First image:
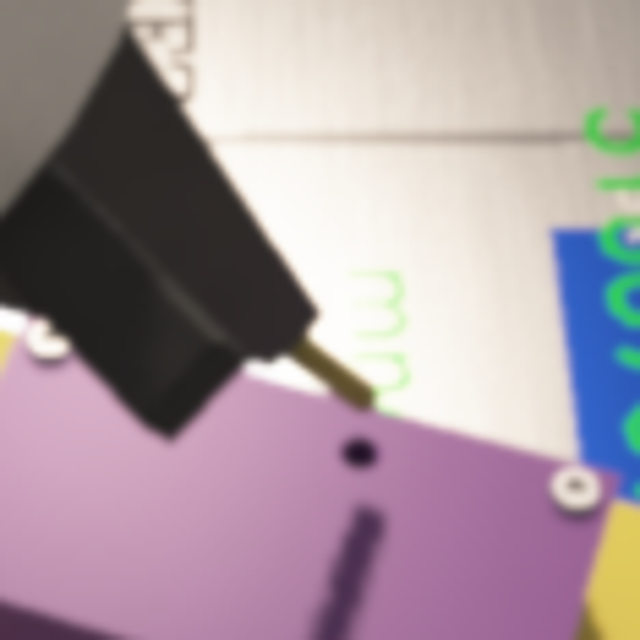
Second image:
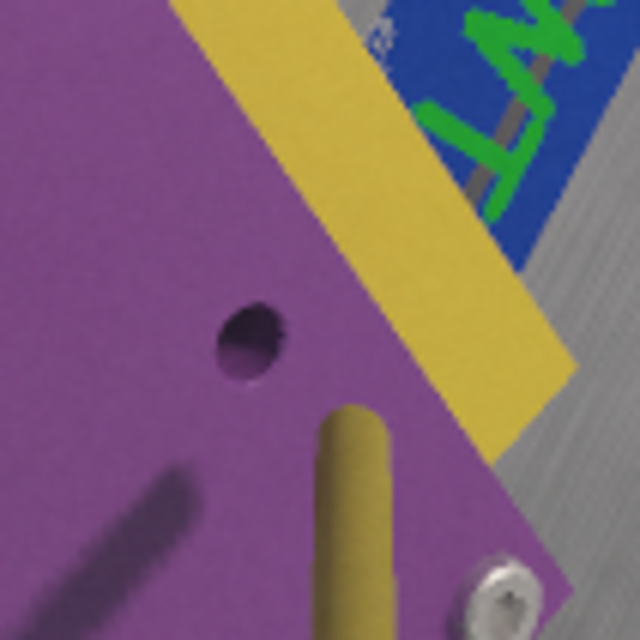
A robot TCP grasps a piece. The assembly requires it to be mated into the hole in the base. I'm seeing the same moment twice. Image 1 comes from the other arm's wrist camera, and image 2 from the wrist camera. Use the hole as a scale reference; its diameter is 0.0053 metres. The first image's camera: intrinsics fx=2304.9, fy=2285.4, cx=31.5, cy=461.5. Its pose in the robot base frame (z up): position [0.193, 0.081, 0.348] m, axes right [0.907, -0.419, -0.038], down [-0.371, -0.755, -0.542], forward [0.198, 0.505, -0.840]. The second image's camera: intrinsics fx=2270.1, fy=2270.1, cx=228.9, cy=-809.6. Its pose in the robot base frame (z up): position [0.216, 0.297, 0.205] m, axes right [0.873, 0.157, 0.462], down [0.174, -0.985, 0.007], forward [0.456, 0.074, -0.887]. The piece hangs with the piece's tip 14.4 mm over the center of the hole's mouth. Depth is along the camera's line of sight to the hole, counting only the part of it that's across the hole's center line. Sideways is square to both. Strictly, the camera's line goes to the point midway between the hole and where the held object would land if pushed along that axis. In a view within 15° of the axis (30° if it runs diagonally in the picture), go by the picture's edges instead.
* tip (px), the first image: x=364, y=396
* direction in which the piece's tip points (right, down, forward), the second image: [0.05, -0.02, 1.00]
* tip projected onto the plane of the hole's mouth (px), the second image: x=246, y=339
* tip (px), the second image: x=352, y=442

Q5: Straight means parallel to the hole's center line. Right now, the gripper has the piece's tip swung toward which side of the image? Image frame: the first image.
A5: Right

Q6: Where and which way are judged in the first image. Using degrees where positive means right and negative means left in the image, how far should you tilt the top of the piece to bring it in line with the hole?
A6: 20°
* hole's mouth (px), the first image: x=360, y=453
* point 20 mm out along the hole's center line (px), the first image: x=372, y=374
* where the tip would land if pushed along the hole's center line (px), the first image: x=355, y=451
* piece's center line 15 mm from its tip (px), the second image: x=352, y=591
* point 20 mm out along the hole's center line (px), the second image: x=404, y=495

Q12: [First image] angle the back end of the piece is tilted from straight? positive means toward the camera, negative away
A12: +23°

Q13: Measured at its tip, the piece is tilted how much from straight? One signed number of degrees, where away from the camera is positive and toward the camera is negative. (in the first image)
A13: +23°

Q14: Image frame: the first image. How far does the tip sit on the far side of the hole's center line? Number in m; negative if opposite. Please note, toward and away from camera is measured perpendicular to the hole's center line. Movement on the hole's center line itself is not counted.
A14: 0.0001
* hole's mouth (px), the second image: x=251, y=346
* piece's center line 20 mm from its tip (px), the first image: x=315, y=361
